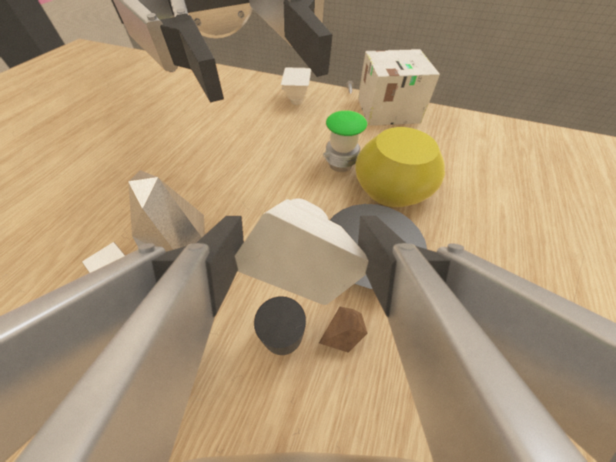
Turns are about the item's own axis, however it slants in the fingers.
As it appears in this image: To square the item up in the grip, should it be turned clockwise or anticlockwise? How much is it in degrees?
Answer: anticlockwise, 31°

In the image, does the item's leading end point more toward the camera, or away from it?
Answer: away

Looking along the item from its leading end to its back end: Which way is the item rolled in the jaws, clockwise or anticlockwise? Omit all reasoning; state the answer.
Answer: anticlockwise
